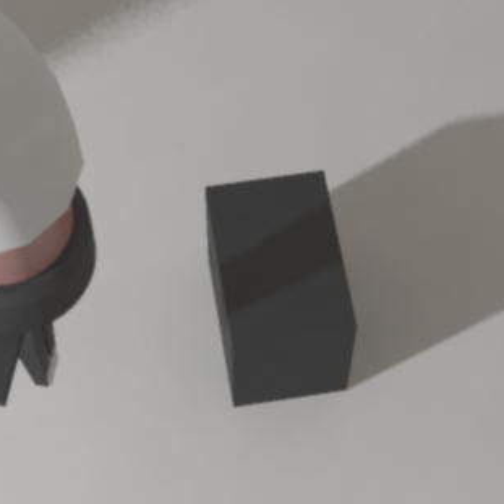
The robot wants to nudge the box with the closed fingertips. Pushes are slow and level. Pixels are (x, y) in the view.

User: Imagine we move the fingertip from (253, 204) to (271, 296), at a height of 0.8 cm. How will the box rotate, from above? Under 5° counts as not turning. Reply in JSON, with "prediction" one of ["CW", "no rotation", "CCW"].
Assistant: {"prediction": "no rotation"}

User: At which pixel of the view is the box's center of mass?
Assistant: (277, 291)
